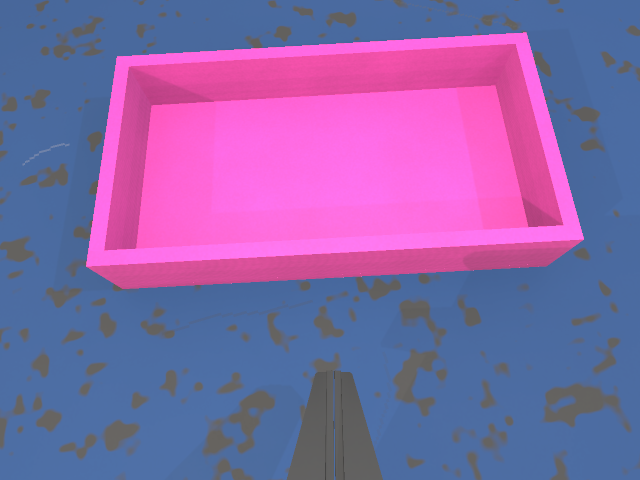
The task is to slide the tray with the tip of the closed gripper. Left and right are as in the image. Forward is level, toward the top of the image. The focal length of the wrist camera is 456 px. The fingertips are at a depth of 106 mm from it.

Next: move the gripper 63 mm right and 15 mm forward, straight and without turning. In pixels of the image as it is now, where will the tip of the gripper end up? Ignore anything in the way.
(594, 315)

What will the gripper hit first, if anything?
Nothing
